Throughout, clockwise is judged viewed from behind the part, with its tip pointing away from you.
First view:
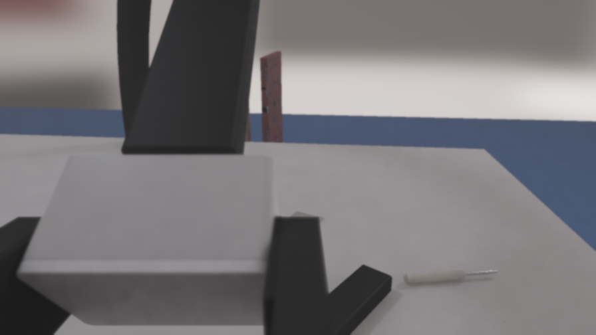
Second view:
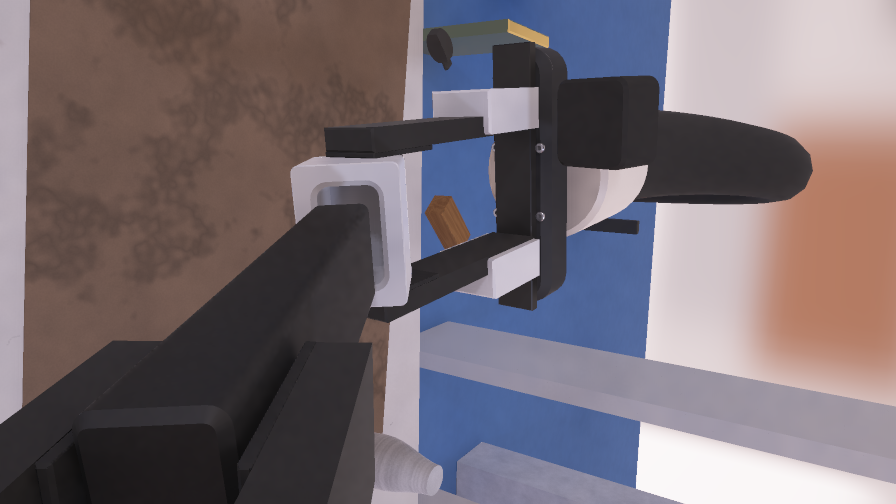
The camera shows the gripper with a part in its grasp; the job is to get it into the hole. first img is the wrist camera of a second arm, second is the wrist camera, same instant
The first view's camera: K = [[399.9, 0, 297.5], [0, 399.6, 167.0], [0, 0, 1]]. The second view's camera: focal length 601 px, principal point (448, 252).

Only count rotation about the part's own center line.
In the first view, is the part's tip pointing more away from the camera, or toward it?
Toward

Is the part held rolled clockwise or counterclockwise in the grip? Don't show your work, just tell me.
Counterclockwise
